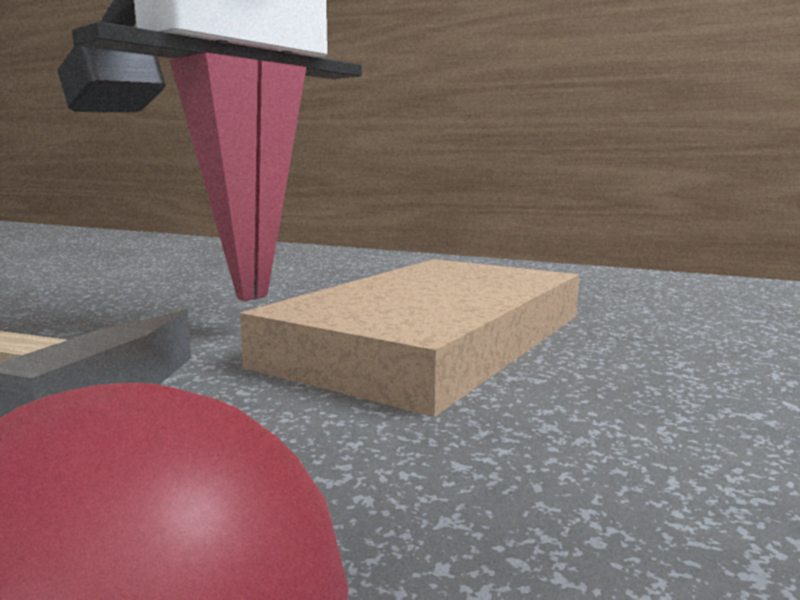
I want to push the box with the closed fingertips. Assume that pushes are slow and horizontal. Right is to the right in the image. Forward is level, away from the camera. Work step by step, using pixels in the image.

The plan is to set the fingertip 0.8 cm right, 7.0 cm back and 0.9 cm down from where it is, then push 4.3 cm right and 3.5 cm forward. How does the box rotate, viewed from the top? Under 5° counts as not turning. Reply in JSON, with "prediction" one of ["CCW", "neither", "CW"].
Center of mass: [433, 314]
Path: [233, 364] to [352, 337]
The line of the push goes through the center of mass.
That leaves almost no lever to turn it.
Answer: {"prediction": "neither"}
